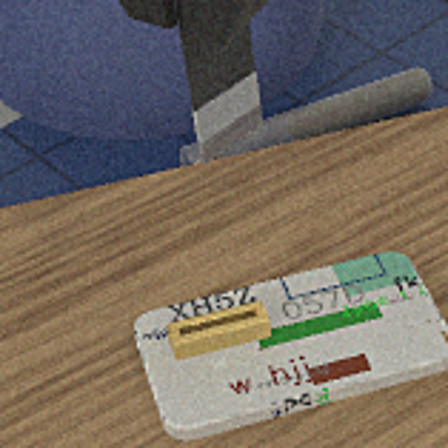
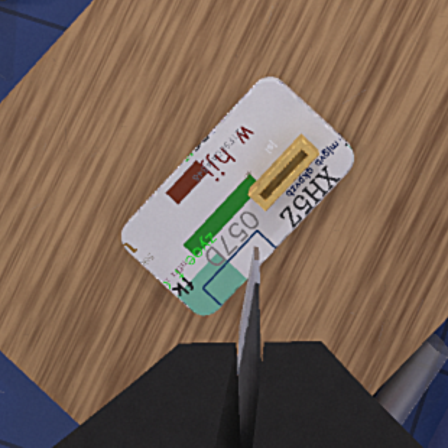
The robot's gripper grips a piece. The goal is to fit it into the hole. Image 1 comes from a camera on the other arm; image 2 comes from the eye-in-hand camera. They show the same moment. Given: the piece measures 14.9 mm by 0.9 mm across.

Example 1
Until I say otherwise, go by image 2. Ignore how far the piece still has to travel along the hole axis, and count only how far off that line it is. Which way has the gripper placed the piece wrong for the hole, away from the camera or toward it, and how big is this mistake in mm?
Away from the camera, 5 mm.
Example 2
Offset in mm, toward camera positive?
-5 mm
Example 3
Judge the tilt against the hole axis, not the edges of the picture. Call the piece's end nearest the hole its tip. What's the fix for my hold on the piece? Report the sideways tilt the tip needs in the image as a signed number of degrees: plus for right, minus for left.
5°
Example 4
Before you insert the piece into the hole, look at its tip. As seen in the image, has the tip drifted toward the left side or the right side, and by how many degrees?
The left side, 5 degrees
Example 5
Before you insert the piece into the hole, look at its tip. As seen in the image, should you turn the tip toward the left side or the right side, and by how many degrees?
The right side, 5 degrees
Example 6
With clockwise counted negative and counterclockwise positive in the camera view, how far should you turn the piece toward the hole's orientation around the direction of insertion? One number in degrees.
-33°
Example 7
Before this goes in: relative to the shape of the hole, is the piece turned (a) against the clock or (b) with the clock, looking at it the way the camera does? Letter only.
a
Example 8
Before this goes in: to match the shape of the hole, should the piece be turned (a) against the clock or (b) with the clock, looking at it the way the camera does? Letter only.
b
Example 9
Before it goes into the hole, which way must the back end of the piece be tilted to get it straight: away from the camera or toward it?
The back end must be tilted 3° toward the camera.
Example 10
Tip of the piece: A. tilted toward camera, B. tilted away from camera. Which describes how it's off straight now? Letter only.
A
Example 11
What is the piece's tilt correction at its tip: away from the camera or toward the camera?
The tip needs 3° away from the camera.
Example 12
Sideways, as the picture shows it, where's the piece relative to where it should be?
Too far left
